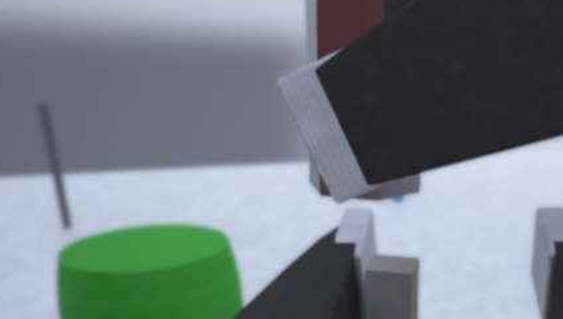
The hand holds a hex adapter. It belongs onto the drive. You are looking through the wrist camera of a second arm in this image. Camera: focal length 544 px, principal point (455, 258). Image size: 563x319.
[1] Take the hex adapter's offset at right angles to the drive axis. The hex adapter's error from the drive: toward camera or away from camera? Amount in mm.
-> Toward camera, 6.0 mm.

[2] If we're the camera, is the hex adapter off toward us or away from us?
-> toward us

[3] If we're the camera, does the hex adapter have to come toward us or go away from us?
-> away from us

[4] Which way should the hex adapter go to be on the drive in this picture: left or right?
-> right
